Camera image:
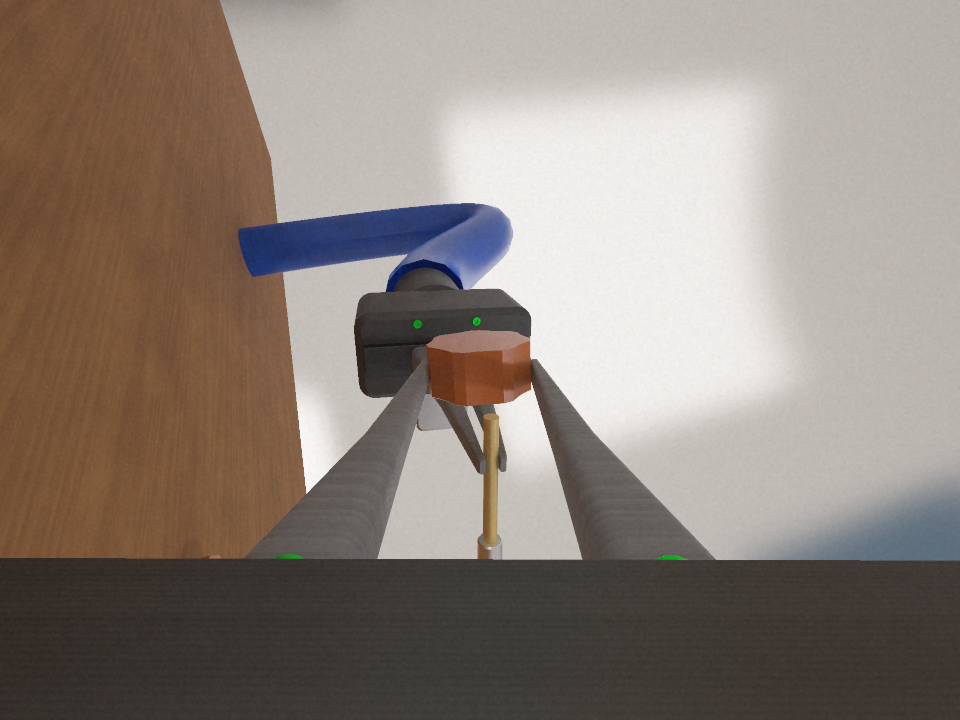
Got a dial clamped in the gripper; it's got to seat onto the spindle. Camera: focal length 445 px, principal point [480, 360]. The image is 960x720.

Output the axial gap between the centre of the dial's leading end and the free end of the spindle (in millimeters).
10.5 mm
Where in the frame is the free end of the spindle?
[491, 416]
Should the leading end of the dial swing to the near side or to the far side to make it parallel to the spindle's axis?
Far side
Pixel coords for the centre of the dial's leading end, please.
[480, 388]
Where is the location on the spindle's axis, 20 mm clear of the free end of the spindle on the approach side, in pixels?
[491, 362]
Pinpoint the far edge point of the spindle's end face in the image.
[491, 413]
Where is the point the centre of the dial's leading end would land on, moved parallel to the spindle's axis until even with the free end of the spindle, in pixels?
[480, 416]
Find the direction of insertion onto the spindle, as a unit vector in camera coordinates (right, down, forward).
[0.00, 0.95, 0.32]
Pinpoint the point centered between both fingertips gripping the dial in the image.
[480, 366]
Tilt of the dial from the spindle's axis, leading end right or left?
Right
